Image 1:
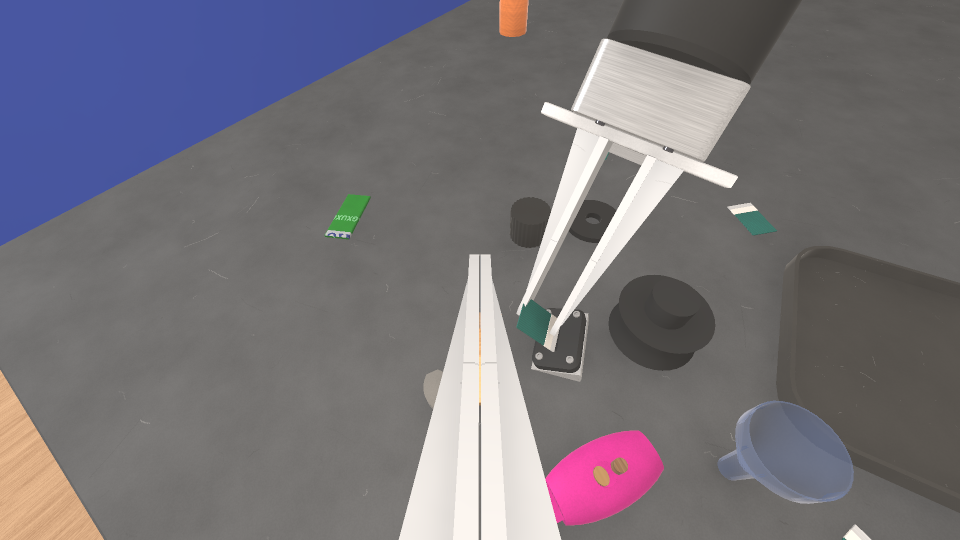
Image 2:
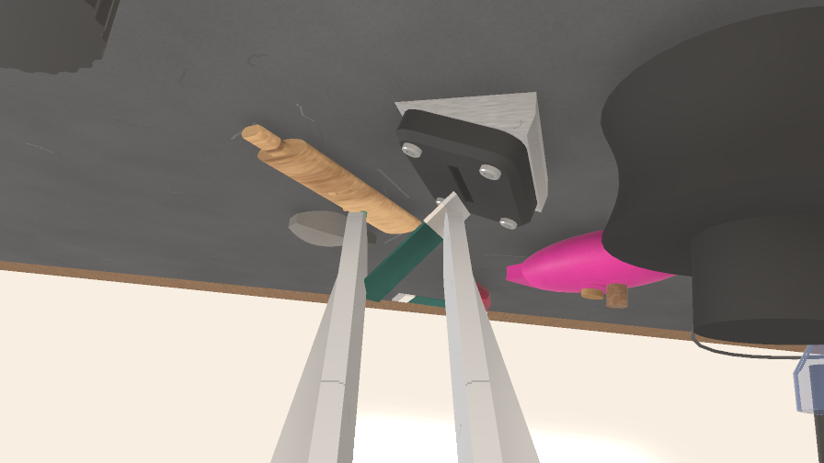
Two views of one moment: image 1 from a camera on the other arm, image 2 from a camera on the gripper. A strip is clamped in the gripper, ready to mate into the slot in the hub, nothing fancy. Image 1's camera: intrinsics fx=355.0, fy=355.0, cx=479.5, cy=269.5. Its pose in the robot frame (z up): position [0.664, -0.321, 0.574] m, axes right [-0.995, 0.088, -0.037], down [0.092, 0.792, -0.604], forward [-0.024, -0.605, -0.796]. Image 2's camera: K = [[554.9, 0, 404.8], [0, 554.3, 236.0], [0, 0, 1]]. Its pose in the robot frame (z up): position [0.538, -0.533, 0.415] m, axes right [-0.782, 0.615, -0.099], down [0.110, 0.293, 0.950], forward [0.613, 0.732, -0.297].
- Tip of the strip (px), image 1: [557, 336]
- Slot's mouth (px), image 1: [557, 334]
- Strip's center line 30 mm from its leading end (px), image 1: [526, 315]
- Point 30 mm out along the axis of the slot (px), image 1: [548, 309]
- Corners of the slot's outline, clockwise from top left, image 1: [558, 319], [561, 319], [556, 350], [552, 350]
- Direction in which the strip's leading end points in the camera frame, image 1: [0.71, 0.52, 0.47]
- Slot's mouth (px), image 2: [462, 186]
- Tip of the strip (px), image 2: [462, 203]
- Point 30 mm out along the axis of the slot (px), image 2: [415, 295]
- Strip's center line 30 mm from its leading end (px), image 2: [379, 284]
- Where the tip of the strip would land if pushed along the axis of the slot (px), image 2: [467, 192]
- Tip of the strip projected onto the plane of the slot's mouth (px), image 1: [558, 338]
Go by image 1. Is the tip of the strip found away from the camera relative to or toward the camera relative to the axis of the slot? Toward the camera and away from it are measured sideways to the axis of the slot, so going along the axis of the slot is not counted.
Toward
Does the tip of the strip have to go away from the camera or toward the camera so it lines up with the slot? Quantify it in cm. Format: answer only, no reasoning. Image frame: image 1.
Away, 0.3 cm
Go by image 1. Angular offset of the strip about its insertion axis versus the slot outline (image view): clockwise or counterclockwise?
clockwise
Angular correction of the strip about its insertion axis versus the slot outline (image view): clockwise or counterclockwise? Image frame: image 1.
counterclockwise
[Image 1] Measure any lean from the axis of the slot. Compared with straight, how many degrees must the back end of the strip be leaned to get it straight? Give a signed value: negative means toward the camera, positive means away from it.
-8.4°
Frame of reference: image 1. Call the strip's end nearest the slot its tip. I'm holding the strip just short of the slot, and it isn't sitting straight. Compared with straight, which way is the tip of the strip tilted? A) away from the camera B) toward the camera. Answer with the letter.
B
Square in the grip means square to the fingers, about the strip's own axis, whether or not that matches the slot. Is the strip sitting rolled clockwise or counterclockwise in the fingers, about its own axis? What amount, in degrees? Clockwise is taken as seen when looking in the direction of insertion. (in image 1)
Counterclockwise, 22.2°
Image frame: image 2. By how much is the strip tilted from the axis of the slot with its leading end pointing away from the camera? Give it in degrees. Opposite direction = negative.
-13.0
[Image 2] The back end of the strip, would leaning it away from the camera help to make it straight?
No
